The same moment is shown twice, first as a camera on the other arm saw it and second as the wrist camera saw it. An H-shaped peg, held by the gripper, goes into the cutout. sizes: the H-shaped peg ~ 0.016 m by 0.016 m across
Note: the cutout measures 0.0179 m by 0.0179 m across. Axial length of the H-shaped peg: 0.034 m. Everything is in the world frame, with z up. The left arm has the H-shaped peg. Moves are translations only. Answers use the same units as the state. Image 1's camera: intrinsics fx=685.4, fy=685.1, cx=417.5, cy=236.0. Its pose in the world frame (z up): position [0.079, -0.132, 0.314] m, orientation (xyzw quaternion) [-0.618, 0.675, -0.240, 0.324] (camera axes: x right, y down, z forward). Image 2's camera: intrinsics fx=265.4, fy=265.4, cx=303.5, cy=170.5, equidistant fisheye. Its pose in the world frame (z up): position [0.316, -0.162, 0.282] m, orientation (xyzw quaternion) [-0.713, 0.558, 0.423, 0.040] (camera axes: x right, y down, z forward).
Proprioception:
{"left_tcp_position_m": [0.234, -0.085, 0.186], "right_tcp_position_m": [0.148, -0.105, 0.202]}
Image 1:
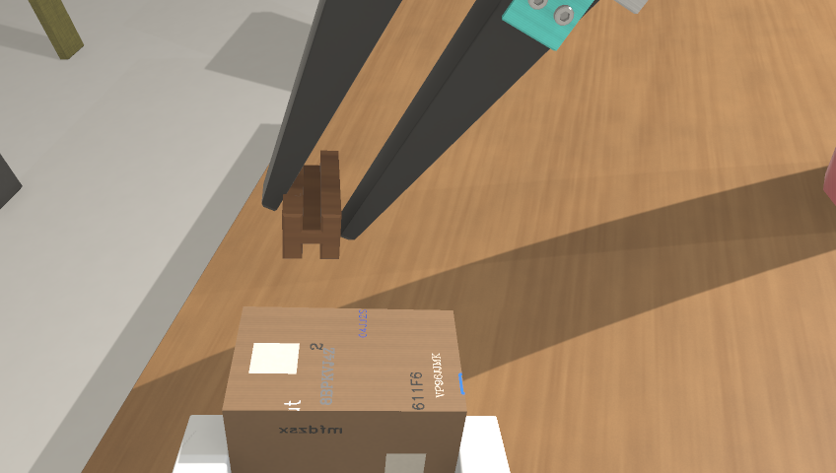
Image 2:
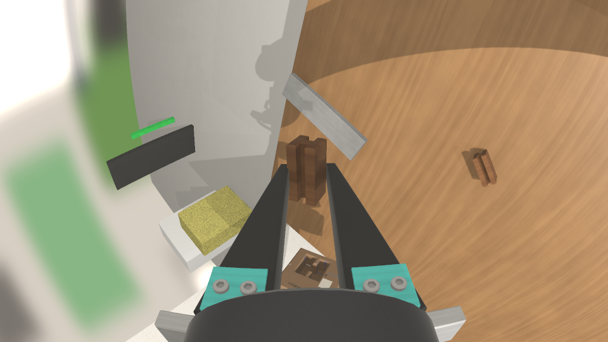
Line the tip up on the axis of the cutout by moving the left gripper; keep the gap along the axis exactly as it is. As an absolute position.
[0.234, -0.093, 0.187]

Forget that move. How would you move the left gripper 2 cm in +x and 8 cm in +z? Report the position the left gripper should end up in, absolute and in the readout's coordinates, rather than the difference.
[0.254, -0.085, 0.266]
